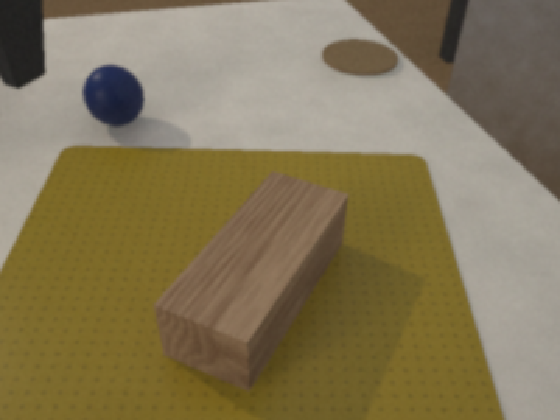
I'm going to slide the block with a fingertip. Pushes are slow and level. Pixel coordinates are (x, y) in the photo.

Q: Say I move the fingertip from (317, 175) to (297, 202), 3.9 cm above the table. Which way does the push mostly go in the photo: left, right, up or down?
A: down

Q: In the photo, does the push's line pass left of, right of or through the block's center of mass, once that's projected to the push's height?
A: Through it

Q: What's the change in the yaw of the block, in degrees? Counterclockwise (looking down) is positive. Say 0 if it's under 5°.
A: 0
